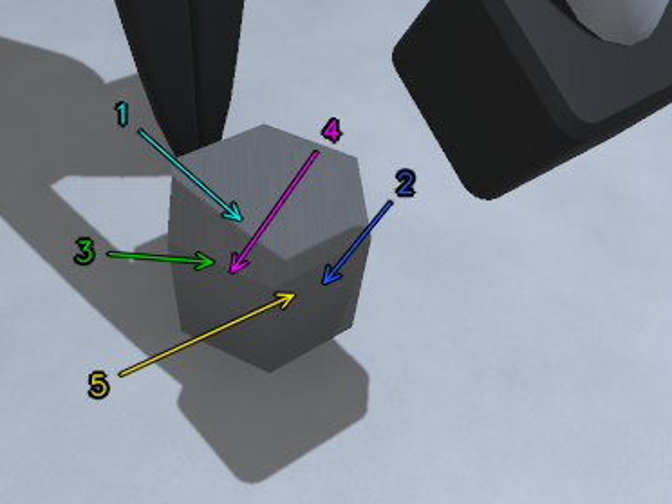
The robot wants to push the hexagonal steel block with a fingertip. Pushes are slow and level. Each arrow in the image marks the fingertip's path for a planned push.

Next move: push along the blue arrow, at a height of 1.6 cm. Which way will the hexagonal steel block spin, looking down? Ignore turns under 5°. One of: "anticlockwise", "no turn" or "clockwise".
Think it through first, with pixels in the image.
The push goes from [390, 202] to [324, 282].
In the image, it goes mostly down.
The center of mass is at [266, 247]. Projected to the push's height, it's at [266, 254].
The push's line passes right of the center of mass.
Pushing down, right of the center of mass, turns it clockwise.
Answer: clockwise
